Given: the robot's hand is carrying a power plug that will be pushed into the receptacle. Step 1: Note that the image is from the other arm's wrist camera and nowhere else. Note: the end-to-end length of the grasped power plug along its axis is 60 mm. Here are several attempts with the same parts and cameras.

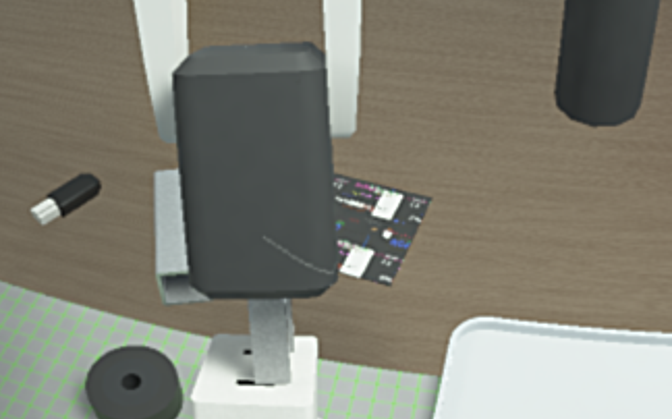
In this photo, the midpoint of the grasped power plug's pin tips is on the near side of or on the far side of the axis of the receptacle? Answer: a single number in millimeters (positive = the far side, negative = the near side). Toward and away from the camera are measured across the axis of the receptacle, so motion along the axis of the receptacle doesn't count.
-0.8
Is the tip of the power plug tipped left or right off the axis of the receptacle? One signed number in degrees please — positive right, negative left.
3.0
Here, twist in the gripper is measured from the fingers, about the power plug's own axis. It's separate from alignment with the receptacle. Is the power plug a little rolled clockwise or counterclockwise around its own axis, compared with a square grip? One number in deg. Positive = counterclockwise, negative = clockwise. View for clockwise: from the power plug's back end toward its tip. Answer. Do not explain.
0.0
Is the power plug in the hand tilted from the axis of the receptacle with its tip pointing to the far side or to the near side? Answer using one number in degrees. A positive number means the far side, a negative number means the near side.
0.2
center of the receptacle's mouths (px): (258, 367)
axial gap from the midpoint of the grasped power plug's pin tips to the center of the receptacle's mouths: 0.3 mm

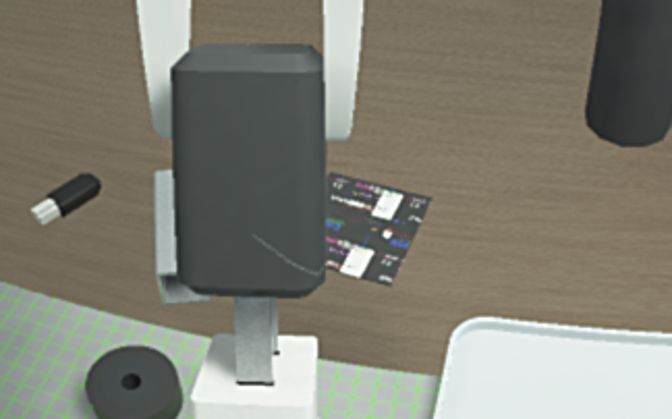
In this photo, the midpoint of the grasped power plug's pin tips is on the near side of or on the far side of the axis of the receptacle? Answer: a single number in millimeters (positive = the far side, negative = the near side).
0.0
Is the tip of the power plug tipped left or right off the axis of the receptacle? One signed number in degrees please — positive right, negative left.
0.1
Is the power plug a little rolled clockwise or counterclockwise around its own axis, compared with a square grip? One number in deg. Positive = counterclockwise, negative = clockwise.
2.9
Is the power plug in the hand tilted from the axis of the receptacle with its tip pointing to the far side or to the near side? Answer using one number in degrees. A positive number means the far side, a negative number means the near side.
0.0
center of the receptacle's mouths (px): (258, 367)
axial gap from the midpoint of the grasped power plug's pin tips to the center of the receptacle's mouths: 0.3 mm
